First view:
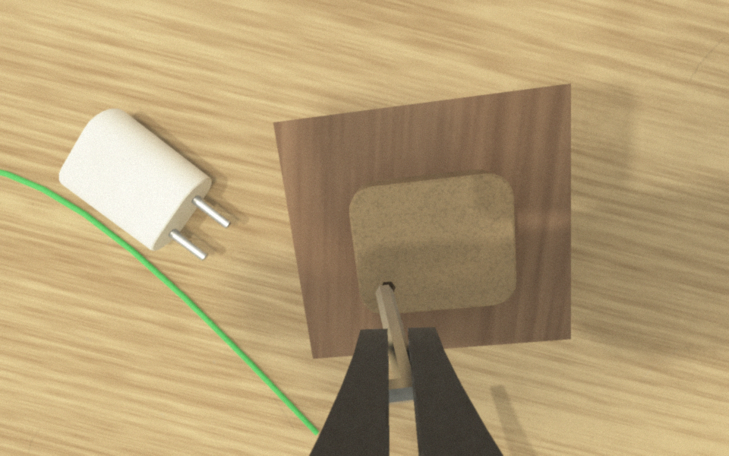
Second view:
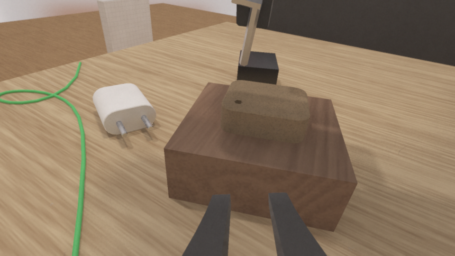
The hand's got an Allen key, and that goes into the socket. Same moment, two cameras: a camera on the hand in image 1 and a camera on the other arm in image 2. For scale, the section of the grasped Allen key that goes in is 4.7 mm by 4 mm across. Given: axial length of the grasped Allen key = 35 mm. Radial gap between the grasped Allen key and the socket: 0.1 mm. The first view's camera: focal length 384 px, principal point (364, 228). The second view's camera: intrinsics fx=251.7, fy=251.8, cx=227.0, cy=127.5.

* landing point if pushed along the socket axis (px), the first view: (384, 266)
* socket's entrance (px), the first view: (388, 288)
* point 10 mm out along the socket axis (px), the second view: (240, 85)
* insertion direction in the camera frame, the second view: [-0.06, 0.83, 0.56]
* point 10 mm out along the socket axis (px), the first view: (388, 301)
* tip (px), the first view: (384, 290)
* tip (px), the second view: (243, 63)
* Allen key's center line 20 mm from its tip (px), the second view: (250, 29)
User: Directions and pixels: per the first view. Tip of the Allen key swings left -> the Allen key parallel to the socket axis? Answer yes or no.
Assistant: no
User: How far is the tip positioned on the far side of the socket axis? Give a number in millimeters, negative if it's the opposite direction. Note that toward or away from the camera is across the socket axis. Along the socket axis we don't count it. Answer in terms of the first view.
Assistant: -7.3
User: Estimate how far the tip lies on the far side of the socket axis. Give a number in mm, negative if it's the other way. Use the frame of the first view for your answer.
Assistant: -7.3
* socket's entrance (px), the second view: (238, 101)
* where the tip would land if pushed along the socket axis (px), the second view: (240, 96)
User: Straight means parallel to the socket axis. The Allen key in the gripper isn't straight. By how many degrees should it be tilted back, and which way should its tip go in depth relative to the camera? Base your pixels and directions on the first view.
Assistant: 12°, tip away from the camera
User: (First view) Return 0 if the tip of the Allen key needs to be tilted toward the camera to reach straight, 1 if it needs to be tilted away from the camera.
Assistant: 1
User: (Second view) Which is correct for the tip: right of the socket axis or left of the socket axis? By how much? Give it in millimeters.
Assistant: 0.6 mm right
